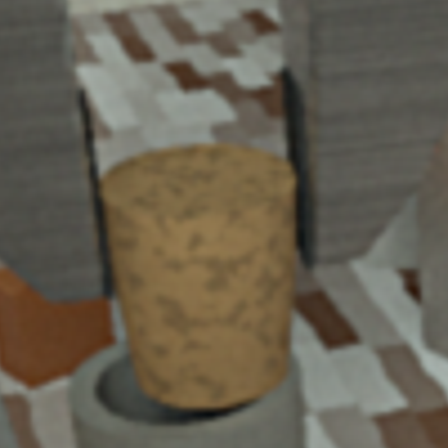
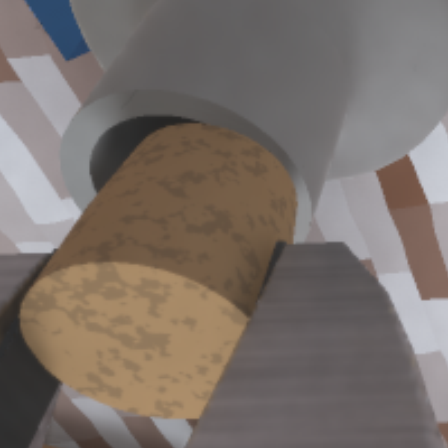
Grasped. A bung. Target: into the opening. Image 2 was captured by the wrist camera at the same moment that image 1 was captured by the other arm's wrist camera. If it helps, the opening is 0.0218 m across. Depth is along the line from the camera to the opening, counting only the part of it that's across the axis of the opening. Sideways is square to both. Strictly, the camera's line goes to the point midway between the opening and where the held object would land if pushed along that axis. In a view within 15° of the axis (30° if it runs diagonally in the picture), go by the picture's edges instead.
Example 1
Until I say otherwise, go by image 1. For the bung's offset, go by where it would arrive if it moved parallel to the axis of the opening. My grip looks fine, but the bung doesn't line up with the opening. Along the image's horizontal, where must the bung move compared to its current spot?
To the left of it.
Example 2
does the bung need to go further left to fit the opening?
yes
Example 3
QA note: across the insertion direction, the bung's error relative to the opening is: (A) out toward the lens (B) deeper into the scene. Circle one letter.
B
